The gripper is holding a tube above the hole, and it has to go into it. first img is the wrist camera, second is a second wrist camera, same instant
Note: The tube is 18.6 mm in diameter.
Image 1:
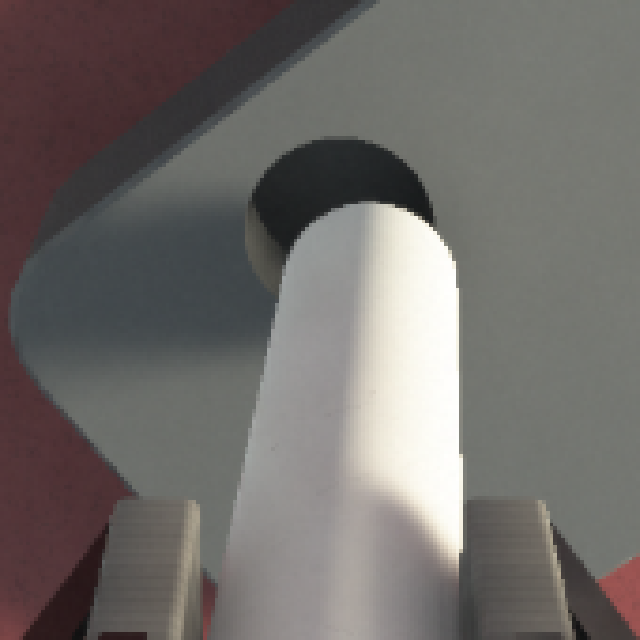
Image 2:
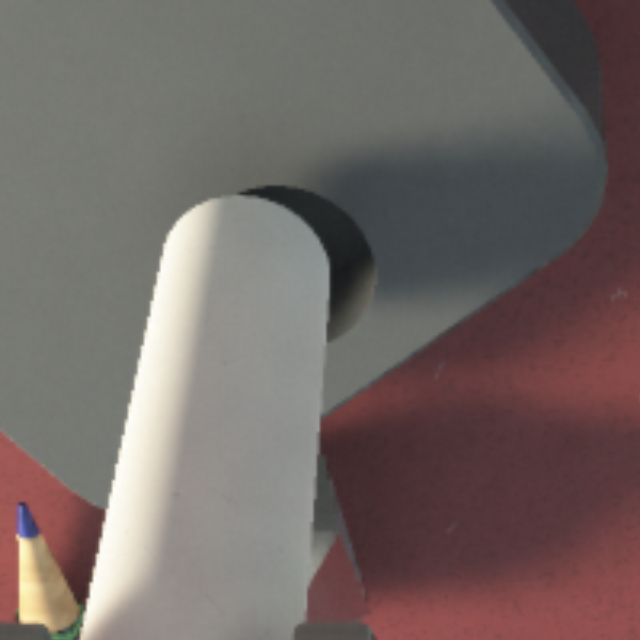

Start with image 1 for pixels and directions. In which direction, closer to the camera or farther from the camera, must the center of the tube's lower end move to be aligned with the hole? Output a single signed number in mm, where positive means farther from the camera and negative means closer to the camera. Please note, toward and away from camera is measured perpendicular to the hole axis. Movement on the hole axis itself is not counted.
-4
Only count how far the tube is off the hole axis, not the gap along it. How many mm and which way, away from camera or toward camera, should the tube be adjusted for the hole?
4 mm toward the camera.
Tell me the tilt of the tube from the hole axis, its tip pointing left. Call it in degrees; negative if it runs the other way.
-3
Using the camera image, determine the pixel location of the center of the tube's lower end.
(369, 286)
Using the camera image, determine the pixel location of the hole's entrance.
(339, 231)
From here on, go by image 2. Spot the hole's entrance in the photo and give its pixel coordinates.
(286, 270)
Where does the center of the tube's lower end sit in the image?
(246, 273)
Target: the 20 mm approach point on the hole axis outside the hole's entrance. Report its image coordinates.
(266, 364)
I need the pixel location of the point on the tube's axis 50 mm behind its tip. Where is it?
(206, 555)
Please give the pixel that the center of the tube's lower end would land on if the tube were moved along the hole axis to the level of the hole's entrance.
(254, 240)
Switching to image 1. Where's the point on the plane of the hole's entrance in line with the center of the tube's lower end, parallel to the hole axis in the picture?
(368, 263)
